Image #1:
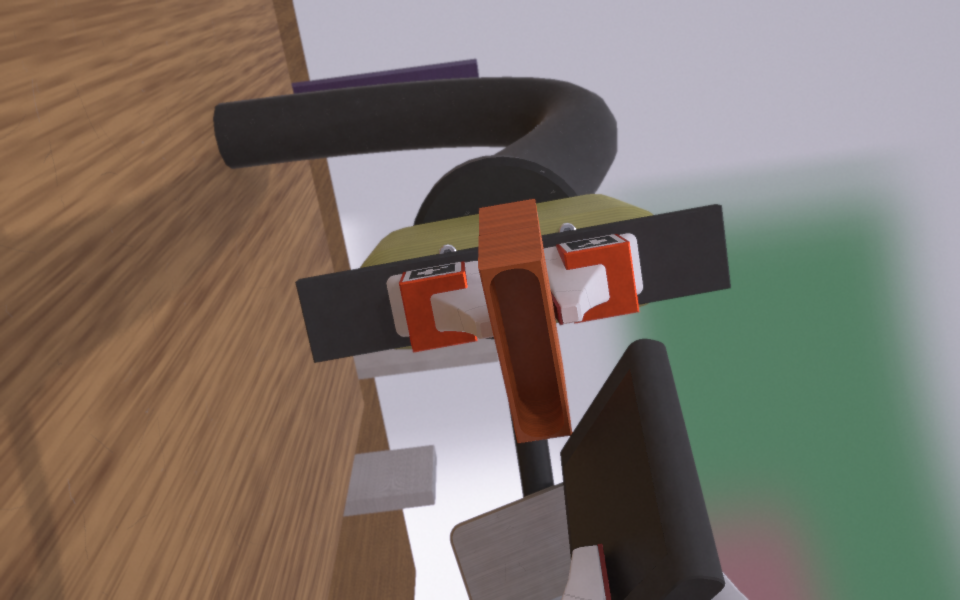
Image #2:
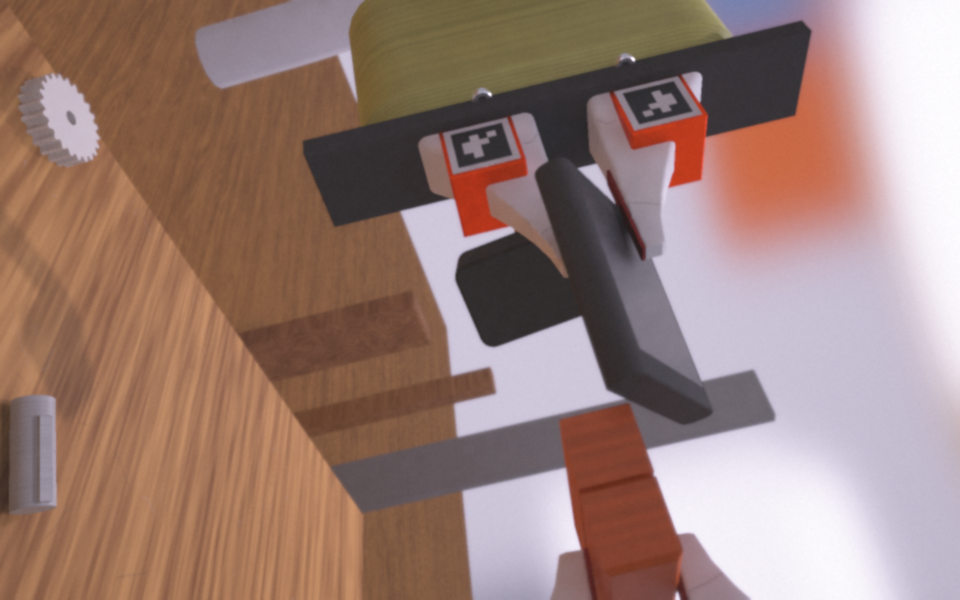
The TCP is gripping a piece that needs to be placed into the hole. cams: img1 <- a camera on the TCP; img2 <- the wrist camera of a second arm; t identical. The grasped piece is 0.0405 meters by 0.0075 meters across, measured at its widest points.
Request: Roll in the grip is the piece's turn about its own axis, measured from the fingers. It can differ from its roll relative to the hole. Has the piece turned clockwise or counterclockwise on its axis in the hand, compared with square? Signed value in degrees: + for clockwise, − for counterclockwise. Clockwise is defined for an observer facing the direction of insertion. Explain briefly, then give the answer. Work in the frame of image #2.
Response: Across its leading end, its midline runs from (647, 410) to (683, 394)
Square in the fingers, that would run from (645, 407) to (685, 397)
So it's rolled about 28° clockwise
Final answer: 28

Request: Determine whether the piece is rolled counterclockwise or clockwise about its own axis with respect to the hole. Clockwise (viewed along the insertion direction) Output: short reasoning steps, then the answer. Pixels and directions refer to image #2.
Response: Across its leading end, its midline runs from (647, 410) to (683, 394)
Matched to the hole, that would run from (645, 407) to (685, 397)
So it's rolled about 28° clockwise
Final answer: clockwise

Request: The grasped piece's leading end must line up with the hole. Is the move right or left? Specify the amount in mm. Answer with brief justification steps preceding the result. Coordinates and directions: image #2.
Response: Leading end at (665, 402), hole at (597, 470)
Gap along the axis ≈ 4.6 mm
Pushed straight in, it lands at (674, 424)
Its miss has a component of 87.1 px right
Scale that way ≈ 5.47 px/mm
Offset = 87.1 / 5.47 = 15.9 mm
Final answer: left, 15.9 mm

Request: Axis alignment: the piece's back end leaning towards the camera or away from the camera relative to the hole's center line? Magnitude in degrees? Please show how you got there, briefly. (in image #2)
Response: Leading end at (665, 402)
30 mm back along its center line: (614, 266)
If it were straight, that would be at (616, 281)
The difference has a component of 17.9 px towards the camera
At about 3.03 px/mm, that's 17.9 / 3.03 = 5.9 mm
Its back end leans asin(5.9 / 30) = 11° that way, so its leading end points away from the camera
Final answer: towards, 11 degrees

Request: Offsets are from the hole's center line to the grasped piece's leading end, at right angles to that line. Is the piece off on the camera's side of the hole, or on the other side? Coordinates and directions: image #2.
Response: the camera's side

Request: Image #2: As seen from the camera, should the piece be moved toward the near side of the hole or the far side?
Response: far
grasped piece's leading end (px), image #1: (608, 404)
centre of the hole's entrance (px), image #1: (529, 358)
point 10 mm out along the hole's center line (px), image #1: (531, 390)
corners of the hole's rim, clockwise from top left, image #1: (485, 273), (536, 265), (566, 433), (522, 439)
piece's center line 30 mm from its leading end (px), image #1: (631, 541)
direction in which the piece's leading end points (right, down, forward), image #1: [-0.02, -0.69, 0.72]
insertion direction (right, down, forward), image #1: [0.00, -0.54, 0.84]
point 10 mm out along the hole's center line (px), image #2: (583, 424)
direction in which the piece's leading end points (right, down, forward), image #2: [0.23, 0.85, -0.47]
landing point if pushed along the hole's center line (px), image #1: (605, 389)

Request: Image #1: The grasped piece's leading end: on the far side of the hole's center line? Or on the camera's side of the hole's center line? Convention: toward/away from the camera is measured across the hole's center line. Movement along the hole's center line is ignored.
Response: far side

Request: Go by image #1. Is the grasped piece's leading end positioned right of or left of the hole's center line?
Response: right

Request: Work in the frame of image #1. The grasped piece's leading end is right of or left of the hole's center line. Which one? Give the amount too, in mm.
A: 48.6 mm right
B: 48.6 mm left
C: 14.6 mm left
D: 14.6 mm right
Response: D
